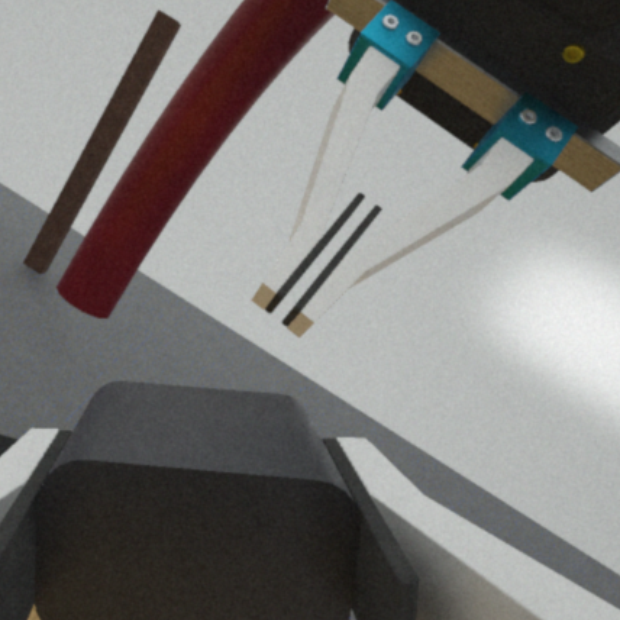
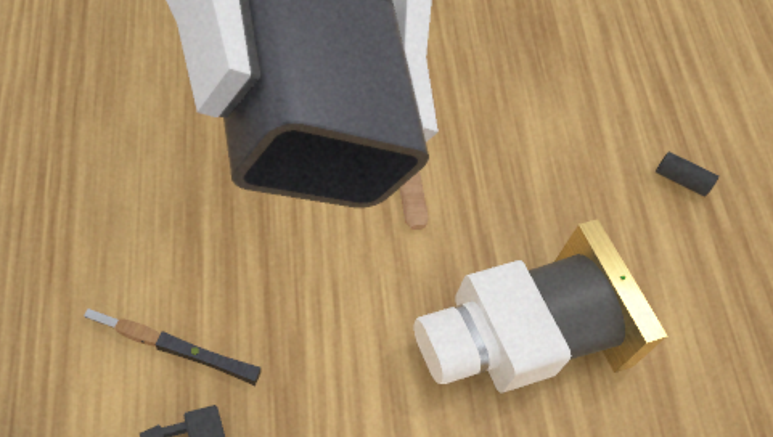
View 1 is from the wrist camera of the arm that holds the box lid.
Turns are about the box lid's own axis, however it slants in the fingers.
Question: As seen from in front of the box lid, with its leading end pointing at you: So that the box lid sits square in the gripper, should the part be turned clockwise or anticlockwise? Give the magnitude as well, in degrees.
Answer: clockwise, 3 deg

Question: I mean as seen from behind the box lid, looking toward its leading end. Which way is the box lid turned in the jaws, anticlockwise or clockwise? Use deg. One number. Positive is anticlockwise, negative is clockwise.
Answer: -3
